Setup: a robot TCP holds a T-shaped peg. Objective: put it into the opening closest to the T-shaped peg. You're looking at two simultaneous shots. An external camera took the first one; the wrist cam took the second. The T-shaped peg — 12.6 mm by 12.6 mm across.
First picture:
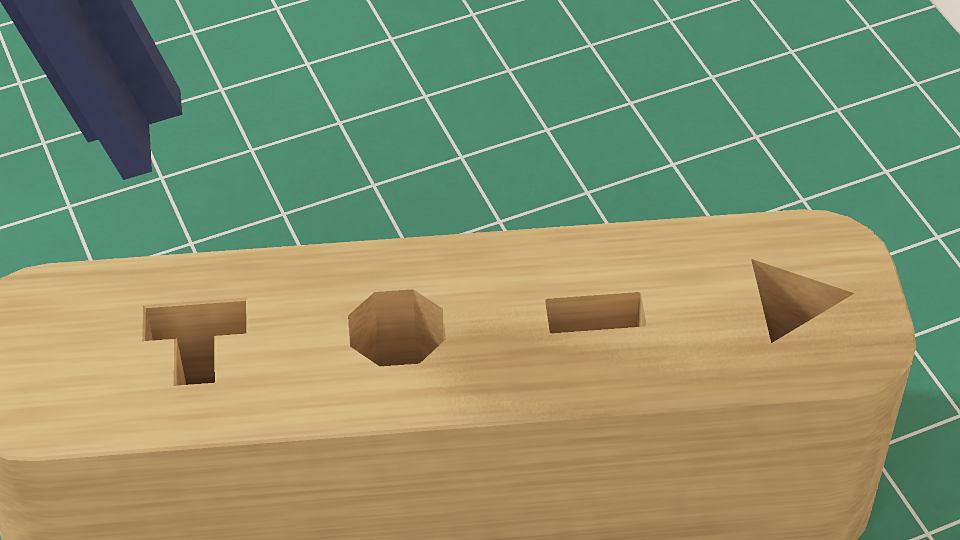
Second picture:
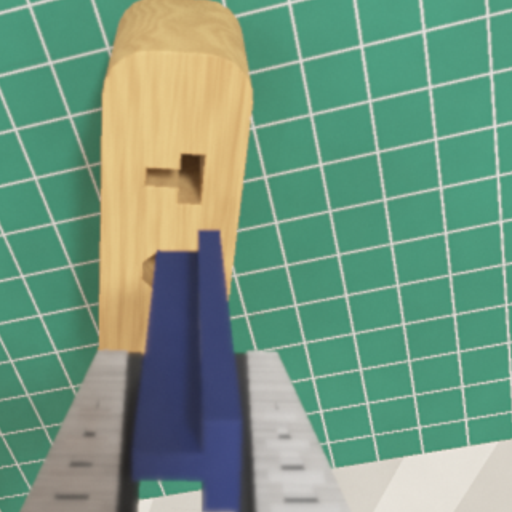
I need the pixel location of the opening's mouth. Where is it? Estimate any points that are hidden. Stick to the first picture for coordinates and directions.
(195, 342)

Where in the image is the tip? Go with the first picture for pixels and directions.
(136, 140)

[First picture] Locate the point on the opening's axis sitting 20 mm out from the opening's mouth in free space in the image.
(177, 247)

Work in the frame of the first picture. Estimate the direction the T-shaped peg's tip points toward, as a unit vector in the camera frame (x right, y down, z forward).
[0.25, 0.59, 0.77]

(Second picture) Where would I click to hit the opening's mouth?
(174, 179)

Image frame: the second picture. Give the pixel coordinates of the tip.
(188, 258)

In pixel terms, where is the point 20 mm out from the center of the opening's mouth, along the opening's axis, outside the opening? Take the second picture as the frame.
(172, 223)

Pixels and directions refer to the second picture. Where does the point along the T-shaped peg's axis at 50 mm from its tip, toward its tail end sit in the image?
(187, 390)

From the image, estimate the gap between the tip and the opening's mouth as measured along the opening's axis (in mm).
37 mm

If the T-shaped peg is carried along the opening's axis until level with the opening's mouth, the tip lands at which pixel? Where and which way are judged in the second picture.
(188, 169)

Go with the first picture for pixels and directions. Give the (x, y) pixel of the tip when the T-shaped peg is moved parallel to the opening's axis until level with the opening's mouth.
(174, 325)

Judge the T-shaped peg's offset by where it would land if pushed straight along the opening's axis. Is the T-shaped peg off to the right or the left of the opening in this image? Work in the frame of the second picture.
The right

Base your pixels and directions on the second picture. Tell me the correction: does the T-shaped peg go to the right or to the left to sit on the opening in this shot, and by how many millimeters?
To the left, 3 millimeters

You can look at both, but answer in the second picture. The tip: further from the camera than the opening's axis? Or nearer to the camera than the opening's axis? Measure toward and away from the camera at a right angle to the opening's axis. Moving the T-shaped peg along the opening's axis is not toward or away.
nearer

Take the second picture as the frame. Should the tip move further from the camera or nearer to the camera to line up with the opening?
further

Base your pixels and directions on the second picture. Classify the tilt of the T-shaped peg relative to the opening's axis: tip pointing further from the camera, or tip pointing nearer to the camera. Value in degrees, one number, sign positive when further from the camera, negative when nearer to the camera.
+14

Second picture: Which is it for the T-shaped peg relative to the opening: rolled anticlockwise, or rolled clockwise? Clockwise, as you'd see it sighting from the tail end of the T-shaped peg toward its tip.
anticlockwise

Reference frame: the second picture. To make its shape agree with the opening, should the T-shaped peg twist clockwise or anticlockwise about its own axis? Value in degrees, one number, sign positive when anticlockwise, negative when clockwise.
-4

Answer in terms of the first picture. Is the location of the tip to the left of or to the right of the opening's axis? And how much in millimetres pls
left, 2 mm
